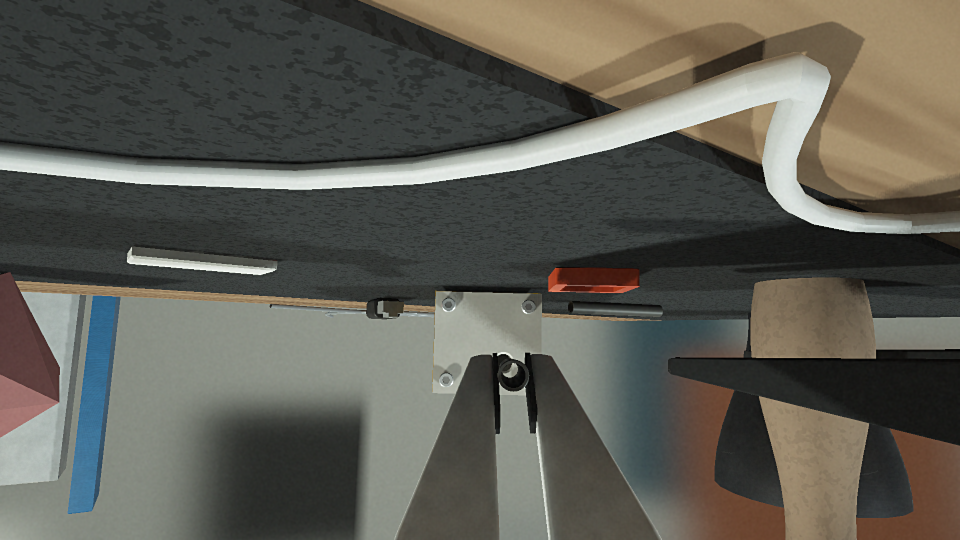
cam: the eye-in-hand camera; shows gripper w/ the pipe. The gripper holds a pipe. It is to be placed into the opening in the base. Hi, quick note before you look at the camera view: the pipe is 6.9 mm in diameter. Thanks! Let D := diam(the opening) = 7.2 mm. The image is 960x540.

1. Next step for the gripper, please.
Swing the pipe's back end 2° right and 2° toward the bottom of the picture, pivoting on its tip. Then slide it straight in.

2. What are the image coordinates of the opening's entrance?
[503, 362]

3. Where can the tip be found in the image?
[509, 369]

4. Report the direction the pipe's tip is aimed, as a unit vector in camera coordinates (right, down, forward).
[0.04, 0.16, 0.99]

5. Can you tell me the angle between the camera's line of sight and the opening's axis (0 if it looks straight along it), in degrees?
4°

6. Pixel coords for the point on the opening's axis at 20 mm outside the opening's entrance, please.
[505, 365]

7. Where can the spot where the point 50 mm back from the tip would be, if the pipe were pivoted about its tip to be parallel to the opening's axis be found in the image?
[522, 382]

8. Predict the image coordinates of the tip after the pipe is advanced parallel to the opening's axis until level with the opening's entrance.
[503, 362]
